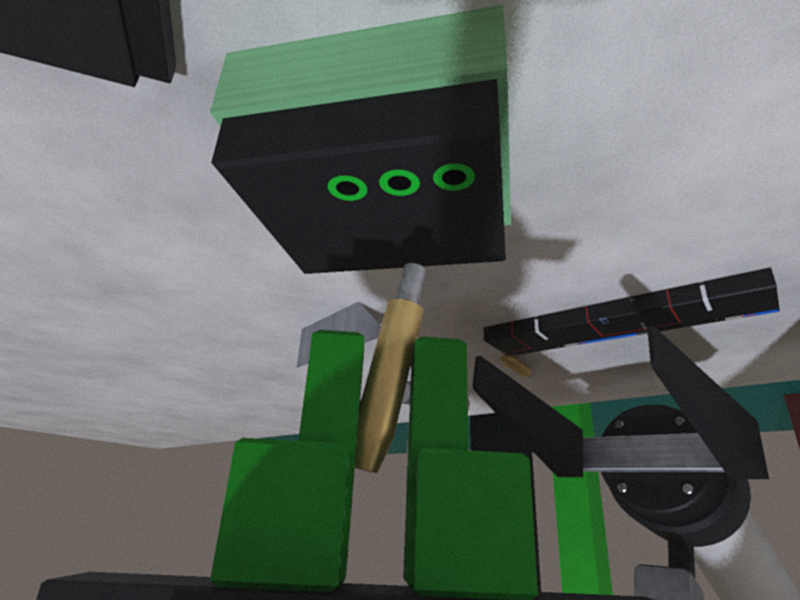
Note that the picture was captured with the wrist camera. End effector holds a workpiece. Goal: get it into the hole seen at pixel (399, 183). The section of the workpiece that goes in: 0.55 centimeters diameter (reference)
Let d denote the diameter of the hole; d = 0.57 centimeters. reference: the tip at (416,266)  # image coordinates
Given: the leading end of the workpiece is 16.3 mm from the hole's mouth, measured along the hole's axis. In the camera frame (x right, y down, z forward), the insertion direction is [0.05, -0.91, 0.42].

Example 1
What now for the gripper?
Swing the workpiece's back end 11 deg right, pivoting on its tip. Move the workpiece 5 mm left and 10 mm to the near side. Then slide it straight in.

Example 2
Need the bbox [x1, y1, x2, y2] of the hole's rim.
[387, 175, 411, 190]

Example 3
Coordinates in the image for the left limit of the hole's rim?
(387,182)

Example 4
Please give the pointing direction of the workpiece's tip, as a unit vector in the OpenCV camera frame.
[0.23, -0.89, 0.40]

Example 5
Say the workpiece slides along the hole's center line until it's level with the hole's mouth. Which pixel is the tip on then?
(418,209)
